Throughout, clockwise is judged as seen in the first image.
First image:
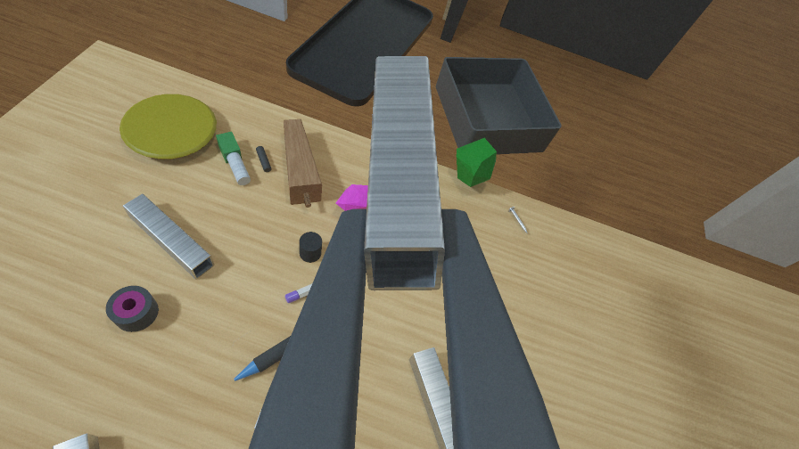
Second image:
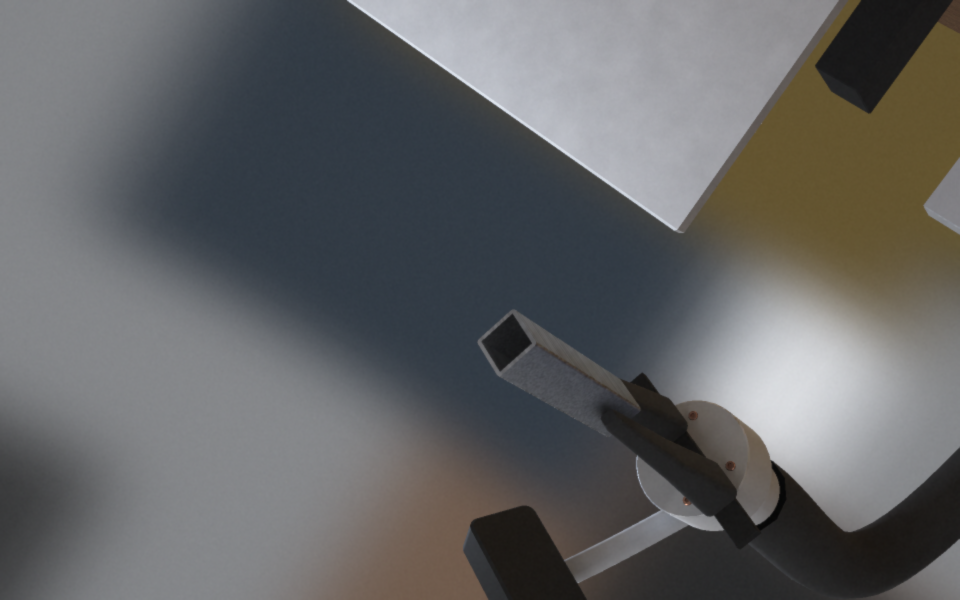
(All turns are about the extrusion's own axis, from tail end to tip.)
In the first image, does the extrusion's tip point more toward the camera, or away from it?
Away
